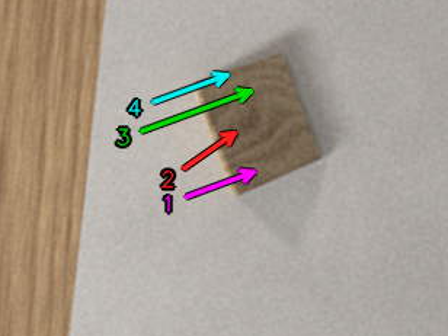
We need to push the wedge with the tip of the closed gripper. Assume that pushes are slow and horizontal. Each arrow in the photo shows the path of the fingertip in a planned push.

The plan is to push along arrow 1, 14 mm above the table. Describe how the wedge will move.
It slides, and turns counterclockwise by about 35° (seen from above).
